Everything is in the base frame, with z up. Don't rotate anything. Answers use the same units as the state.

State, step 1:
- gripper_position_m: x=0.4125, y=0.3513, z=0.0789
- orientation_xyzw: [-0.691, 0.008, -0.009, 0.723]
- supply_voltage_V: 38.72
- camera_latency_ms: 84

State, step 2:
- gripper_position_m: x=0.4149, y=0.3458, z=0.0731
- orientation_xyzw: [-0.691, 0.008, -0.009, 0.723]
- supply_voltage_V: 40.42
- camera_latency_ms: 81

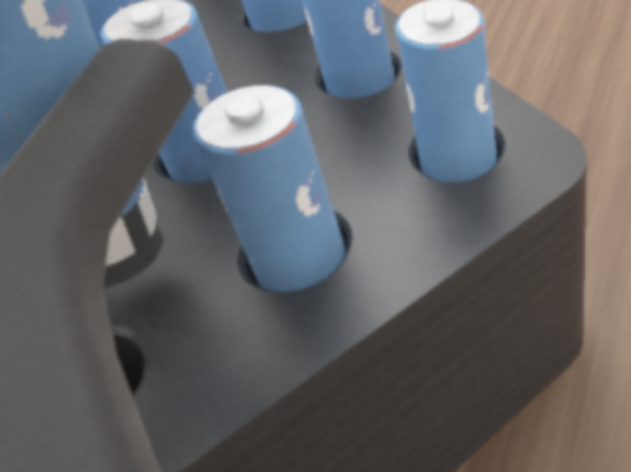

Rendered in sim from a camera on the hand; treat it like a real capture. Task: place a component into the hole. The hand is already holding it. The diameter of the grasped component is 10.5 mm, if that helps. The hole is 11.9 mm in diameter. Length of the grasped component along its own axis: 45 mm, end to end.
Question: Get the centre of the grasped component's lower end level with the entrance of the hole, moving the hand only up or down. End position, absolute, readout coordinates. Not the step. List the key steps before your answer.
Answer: Now at x=0.4149, y=0.3458, z=0.0731
Move by x=0.0000, y=0.0000, z=-0.0056
x: 0.4149 + 0.0000 = 0.4149
y: 0.3458 + 0.0000 = 0.3458
z: 0.0731 - 0.0056 = 0.0675
=> x=0.4149, y=0.3458, z=0.0675

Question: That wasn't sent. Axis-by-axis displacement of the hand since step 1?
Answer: x=0.0024, y=-0.0055, z=-0.0058

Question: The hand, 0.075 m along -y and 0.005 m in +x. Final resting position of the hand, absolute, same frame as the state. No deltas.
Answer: x=0.4199, y=0.2708, z=0.0731
